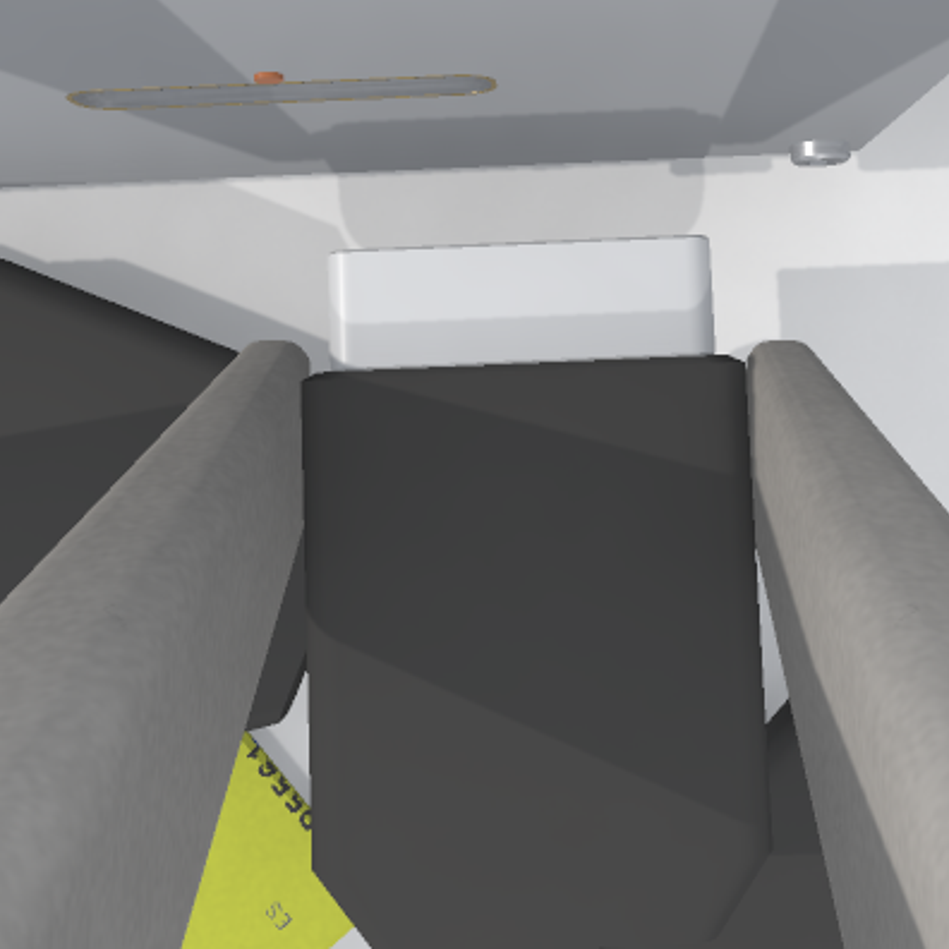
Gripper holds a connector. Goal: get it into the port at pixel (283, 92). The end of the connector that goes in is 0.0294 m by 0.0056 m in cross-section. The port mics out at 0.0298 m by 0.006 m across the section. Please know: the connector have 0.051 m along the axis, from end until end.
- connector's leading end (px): (518, 245)
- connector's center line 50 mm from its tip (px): (545, 920)
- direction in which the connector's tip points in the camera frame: [-0.04, -0.99, 0.11]
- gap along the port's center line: 10.8 mm
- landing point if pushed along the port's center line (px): (513, 108)

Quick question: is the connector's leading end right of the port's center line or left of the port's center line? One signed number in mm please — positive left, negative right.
-17.0

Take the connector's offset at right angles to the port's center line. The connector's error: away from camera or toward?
Away from the camera.

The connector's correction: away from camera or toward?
Toward the camera.
